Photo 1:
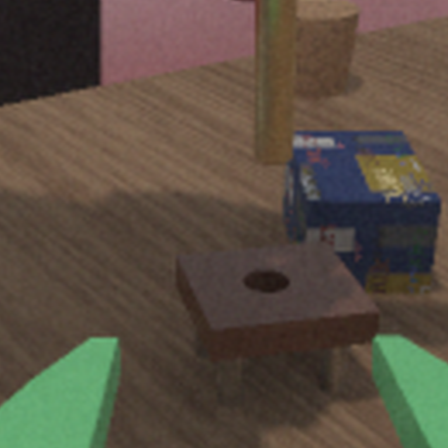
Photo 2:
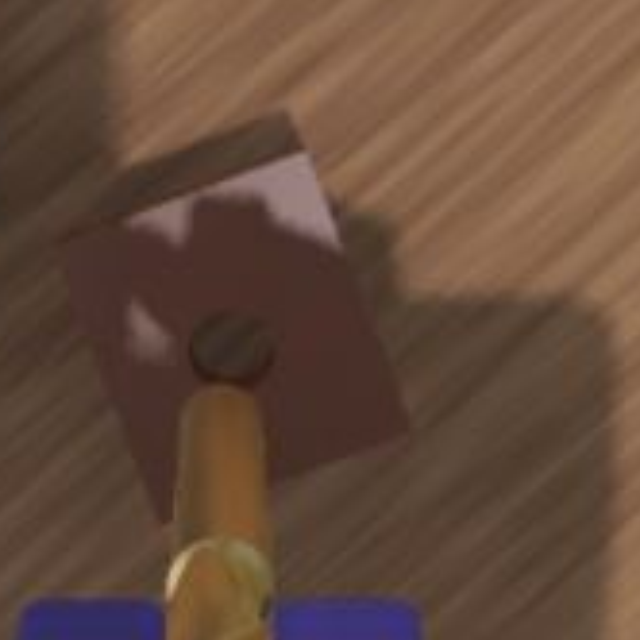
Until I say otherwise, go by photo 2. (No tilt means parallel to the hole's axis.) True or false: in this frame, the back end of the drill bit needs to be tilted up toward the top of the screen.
True
